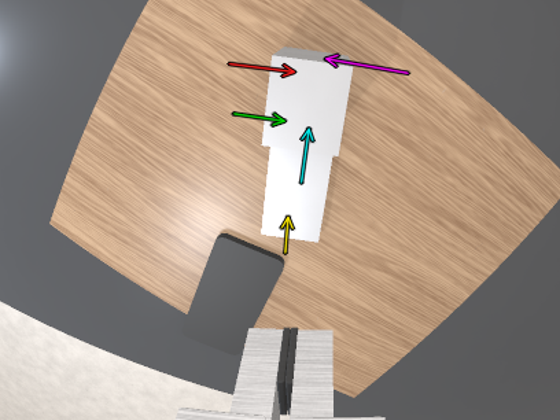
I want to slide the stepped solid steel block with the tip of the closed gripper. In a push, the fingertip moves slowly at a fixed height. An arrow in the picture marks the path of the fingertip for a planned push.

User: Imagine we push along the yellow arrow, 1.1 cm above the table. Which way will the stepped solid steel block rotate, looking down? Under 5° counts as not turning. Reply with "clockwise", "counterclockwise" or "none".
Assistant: none
